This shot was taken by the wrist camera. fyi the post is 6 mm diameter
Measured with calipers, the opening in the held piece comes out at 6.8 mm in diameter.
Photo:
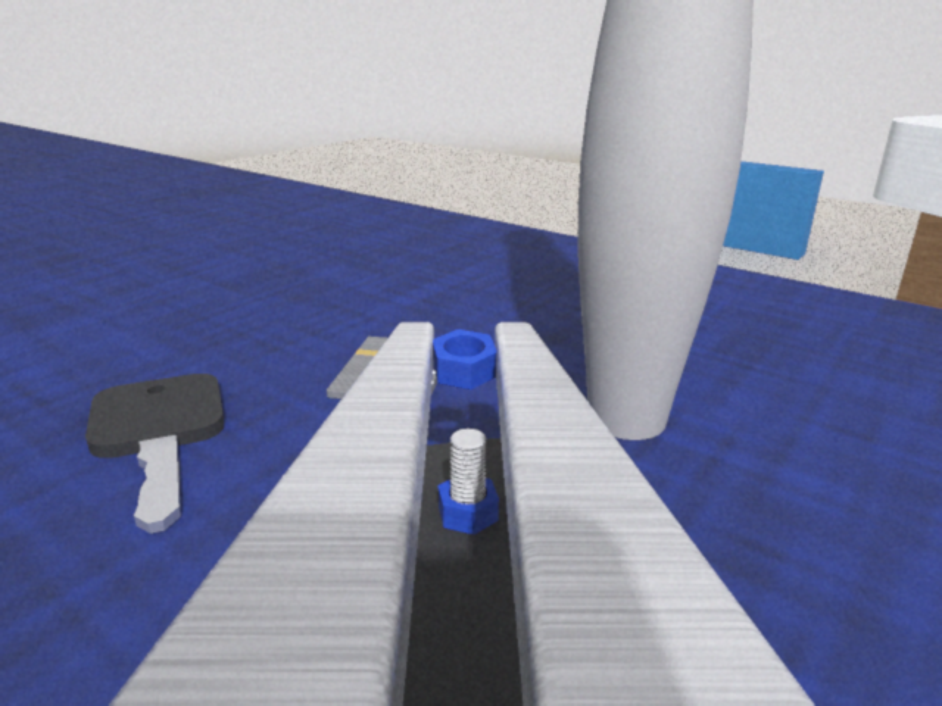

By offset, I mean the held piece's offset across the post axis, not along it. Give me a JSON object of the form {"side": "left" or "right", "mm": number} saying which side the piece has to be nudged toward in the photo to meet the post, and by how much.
{"side": "right", "mm": 1}

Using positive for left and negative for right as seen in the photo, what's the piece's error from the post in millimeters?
+1 mm

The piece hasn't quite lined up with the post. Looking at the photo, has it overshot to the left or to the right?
It has overshot to the left.

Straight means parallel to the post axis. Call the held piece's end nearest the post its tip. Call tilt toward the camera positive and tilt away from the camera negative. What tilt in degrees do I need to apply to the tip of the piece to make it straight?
+6°

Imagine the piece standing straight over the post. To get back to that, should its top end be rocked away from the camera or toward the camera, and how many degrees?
Away from the camera, 6 degrees.

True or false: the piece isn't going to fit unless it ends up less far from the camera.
True

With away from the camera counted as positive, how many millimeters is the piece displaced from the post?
3 mm

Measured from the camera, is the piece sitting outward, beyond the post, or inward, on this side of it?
Outward
